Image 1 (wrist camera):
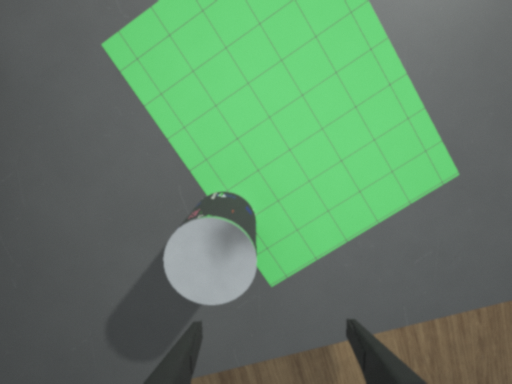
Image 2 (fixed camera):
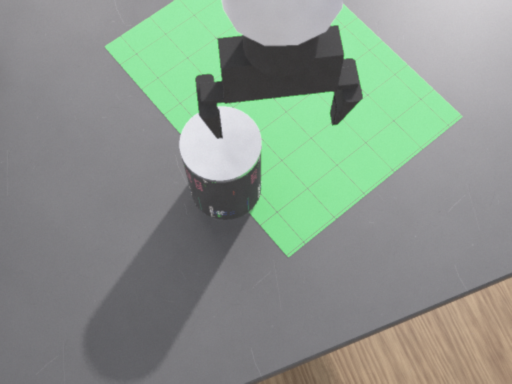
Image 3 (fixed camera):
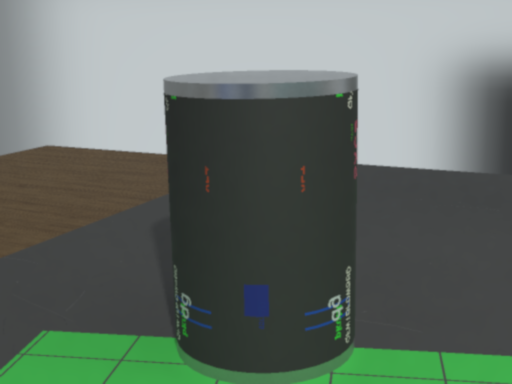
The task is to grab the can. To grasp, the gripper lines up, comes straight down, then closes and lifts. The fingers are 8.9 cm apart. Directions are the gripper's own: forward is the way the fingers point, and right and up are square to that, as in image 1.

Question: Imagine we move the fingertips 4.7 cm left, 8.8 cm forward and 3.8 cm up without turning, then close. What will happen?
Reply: It's held firmly, and lifts cleanly.
